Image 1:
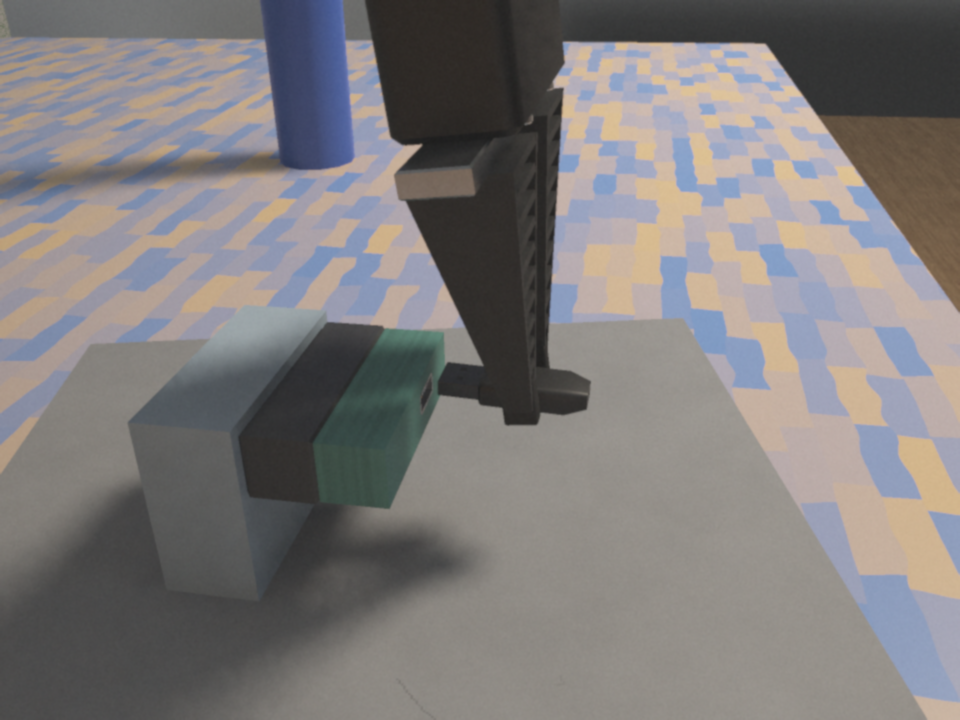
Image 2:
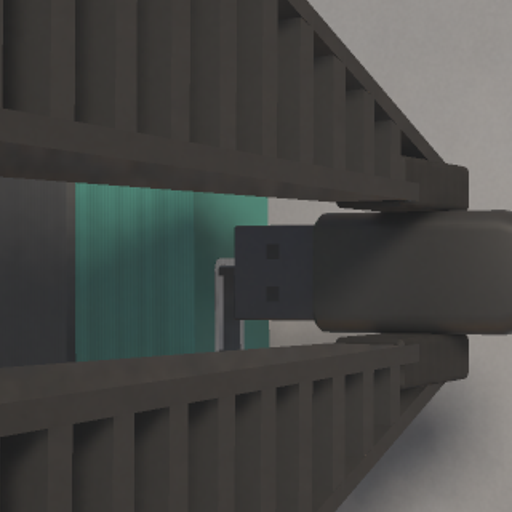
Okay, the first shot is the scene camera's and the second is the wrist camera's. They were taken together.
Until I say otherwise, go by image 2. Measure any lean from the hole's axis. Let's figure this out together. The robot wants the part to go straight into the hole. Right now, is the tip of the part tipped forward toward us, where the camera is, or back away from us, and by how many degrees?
Forward toward us, 2 degrees.

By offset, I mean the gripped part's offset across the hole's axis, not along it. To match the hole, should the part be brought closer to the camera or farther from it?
Farther

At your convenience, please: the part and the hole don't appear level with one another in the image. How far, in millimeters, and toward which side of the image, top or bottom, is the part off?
Toward the top, 5 mm

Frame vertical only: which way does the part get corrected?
Toward the bottom
